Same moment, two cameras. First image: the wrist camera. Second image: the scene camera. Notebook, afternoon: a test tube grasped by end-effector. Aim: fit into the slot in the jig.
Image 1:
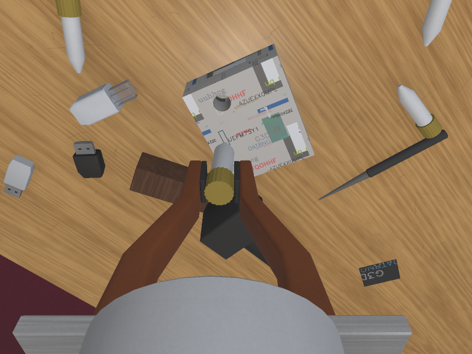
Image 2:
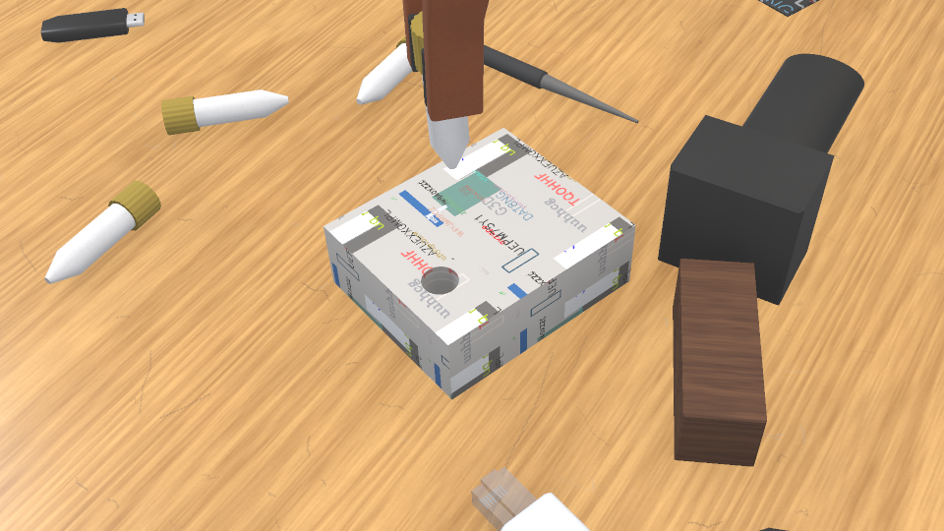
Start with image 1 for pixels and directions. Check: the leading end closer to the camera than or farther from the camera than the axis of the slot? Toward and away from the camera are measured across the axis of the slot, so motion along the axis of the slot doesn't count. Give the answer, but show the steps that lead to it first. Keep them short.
Image 1: leading end at [225, 144], slot at [222, 103]
Image 2: leading end at [452, 165], slot at [440, 280]
Let g be the gap along the axis, d the offset away from image 1's camera, and s the offset to the right in image 1
s ≈ 3.5 mm
In image 1 it looks 21.7 mm out along the axis: 0.4 g + 0.92 d - 0.02 s = 21.7
In image 2 it looks 30.6 mm out along the axis: 0.68 g + 0.08 d + 0.73 s = 30.6
Solving: g = 40.5 mm, d = 6.0 mm
Answer: Farther
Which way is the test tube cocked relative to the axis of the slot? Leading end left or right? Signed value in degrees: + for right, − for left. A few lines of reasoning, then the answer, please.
Leading end at [225, 144]
30 mm back along its center line: [221, 173]
If it were straight, that would be at [223, 175]
The difference has a component of 2.1 px left
At about 2.09 px/mm, that's 2.1 / 2.09 = 1.0 mm
Its tail end leans asin(1.0 / 30) = 2° that way, so its leading end points right
Answer: 2
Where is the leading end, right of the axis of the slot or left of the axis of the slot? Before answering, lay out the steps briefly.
Leading end at [225, 144], slot at [222, 103]
Gap along the axis ≈ 40.5 mm
Pushed straight in, it lands at [226, 112]
Its miss has a component of 5.6 px right
Scale that way ≈ 1.58 px/mm
Offset = 5.6 / 1.58 = 3.5 mm
Answer: Right
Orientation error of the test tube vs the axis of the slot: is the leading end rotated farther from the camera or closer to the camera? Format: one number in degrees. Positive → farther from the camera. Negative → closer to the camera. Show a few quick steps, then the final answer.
Leading end at [225, 144]
30 mm back along its center line: [221, 173]
If it were straight, that would be at [223, 175]
The difference has a component of 1.9 px closer to the camera
At about 1.72 px/mm, that's 1.9 / 1.72 = 1.1 mm
Its tail end leans asin(1.1 / 30) = 2° that way, so its leading end points farther from the camera
Answer: 2
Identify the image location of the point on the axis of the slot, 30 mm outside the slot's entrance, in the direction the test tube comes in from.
[220, 124]
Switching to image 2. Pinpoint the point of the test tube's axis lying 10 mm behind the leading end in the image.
[449, 138]
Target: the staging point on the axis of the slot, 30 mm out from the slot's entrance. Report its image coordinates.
[434, 206]
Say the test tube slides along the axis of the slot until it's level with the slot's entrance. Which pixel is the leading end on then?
[458, 268]
